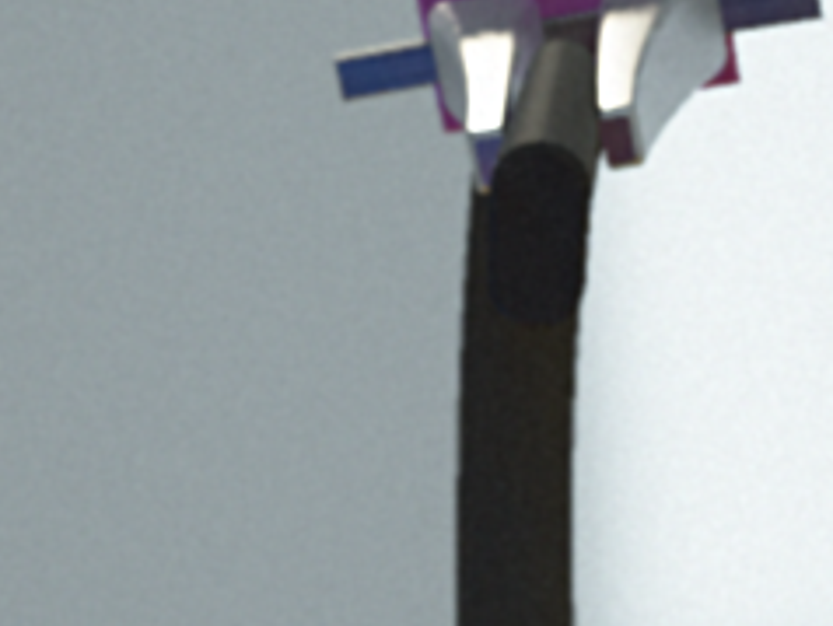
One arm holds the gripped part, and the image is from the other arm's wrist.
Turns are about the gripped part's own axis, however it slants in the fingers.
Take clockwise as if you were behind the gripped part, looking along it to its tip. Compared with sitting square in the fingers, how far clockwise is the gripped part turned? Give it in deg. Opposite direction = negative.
-12.5
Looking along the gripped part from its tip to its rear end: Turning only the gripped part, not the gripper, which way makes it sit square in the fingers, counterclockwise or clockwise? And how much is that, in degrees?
12.5 deg counterclockwise
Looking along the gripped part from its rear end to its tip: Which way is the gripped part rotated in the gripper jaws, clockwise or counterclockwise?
Counterclockwise
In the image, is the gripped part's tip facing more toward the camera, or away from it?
Toward
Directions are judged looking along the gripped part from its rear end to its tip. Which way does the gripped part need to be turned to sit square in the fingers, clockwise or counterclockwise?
Clockwise
